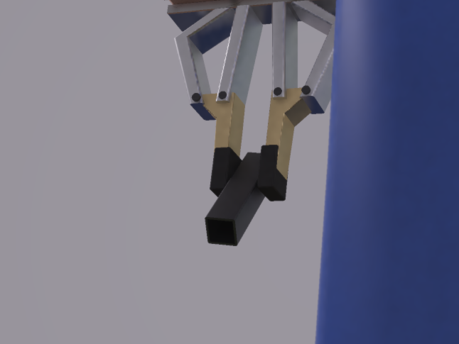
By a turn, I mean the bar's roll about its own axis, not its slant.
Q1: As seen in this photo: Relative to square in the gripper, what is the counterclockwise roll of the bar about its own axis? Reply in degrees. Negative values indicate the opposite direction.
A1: -8
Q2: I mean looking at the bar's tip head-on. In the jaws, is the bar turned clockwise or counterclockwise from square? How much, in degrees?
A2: clockwise, 8 deg
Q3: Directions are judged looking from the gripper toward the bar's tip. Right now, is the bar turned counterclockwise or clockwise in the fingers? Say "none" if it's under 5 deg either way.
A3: counterclockwise
